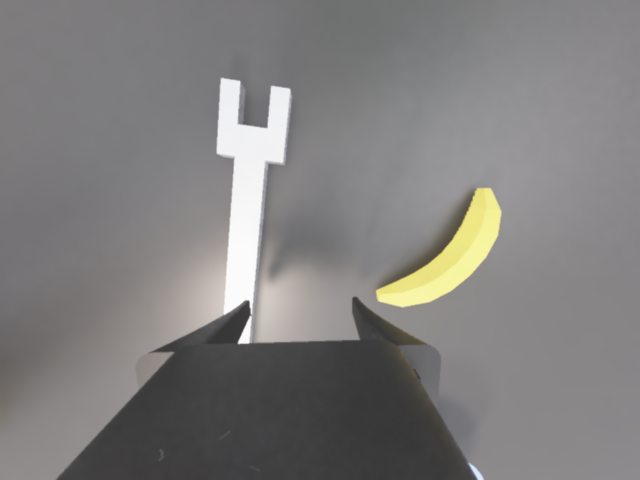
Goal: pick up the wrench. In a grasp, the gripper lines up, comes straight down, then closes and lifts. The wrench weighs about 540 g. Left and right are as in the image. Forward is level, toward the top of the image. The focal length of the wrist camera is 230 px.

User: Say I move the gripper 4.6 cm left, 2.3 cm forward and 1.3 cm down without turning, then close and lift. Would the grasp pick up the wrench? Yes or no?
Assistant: No

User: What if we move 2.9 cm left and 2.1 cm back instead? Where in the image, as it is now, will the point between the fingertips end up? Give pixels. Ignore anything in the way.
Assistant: (260, 334)

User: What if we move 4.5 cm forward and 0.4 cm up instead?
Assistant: (300, 242)
